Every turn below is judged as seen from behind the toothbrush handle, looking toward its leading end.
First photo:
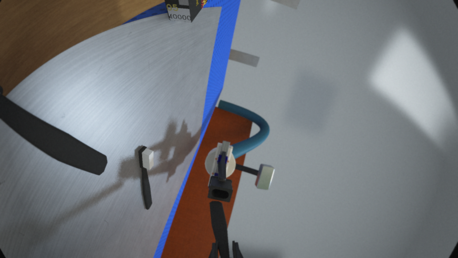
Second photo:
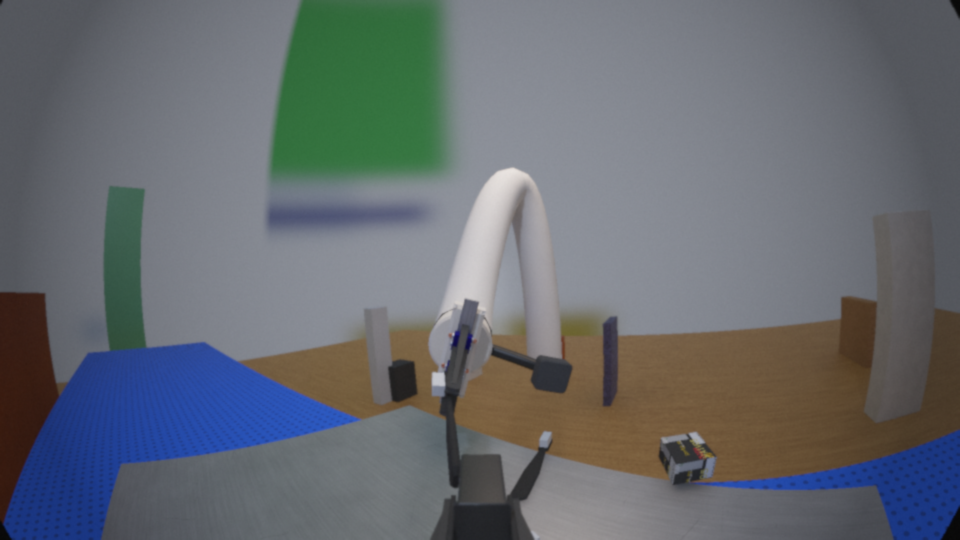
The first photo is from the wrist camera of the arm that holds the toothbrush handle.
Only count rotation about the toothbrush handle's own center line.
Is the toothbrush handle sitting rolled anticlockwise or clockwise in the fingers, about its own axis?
Clockwise
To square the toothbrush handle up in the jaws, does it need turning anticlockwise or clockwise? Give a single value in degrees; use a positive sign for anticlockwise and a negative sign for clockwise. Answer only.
9
